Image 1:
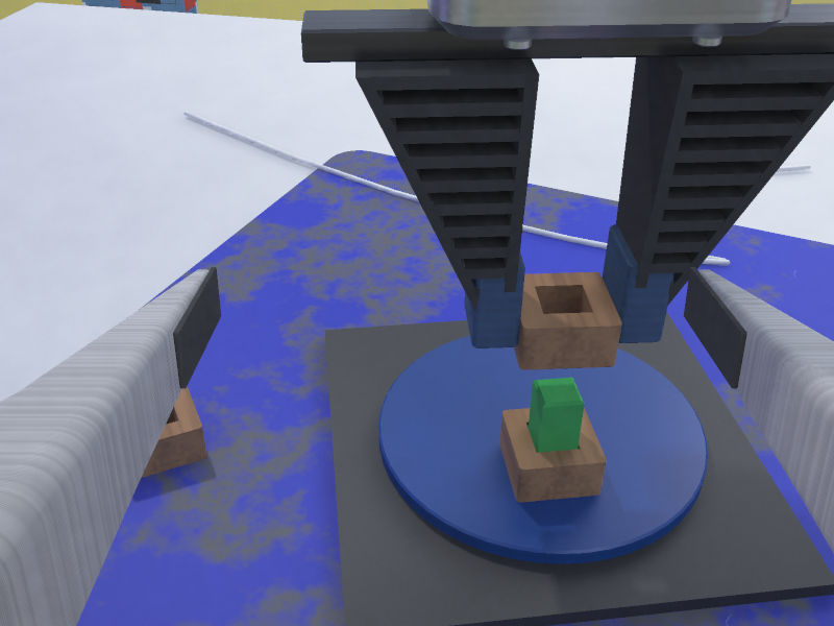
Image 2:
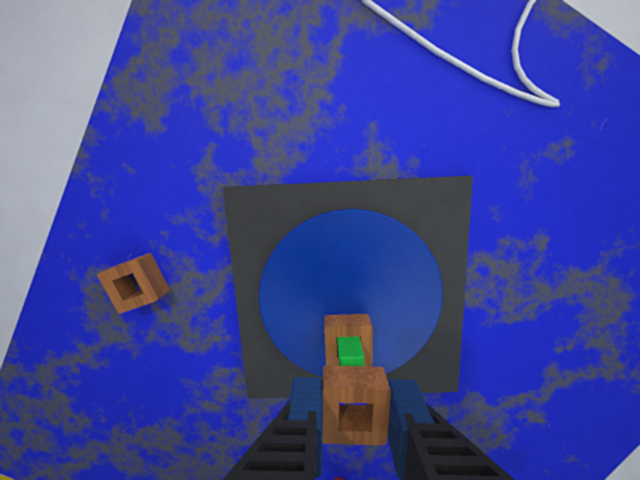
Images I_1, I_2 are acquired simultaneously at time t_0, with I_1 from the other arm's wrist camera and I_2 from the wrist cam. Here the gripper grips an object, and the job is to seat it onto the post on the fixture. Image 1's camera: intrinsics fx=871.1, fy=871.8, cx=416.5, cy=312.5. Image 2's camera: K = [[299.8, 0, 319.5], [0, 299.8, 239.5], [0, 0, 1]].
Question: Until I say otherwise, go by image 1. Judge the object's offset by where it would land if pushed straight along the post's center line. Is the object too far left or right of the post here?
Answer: left

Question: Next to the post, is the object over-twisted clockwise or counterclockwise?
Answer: clockwise

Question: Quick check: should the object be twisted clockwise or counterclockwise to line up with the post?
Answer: counterclockwise
